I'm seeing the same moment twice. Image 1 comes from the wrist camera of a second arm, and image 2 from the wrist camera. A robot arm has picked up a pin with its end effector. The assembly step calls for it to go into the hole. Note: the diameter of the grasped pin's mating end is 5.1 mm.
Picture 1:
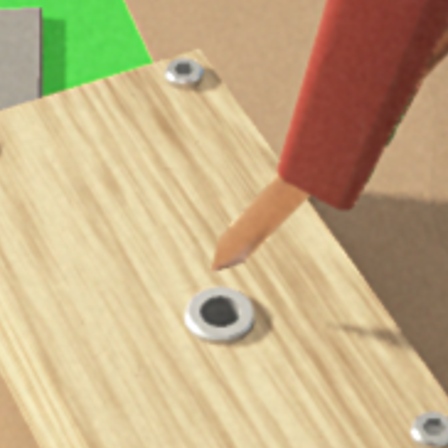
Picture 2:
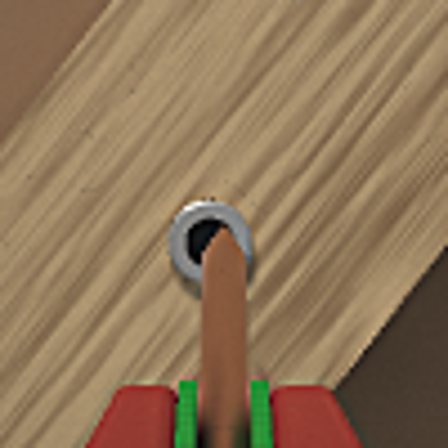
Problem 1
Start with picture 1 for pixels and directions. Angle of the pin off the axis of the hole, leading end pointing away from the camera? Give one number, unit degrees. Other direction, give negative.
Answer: 16
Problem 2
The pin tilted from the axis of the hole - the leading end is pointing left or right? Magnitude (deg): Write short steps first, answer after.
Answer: Leading end at x=213, y=269
20 mm back along its center line: x=268, y=211
If it were straight, that would be at x=214, y=171
The difference has a component of 55.0 px right
At about 7.35 px/mm, that's 55.0 / 7.35 = 7.5 mm
Its rear end leans asin(7.5 / 20) = 22° that way, so its leading end points left
=> Left, 22°
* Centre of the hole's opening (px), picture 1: x=220, y=311
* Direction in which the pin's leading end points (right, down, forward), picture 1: [-0.41, 0.30, 0.86]
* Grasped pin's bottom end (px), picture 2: x=224, y=229
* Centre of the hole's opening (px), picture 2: x=210, y=243
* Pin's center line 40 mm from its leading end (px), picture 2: x=224, y=417
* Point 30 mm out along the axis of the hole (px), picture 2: x=231, y=248
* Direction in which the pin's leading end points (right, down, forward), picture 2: [0.00, -0.52, 0.85]
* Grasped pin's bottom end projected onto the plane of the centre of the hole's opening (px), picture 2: x=219, y=228
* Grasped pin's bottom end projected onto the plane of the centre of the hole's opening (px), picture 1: x=212, y=302
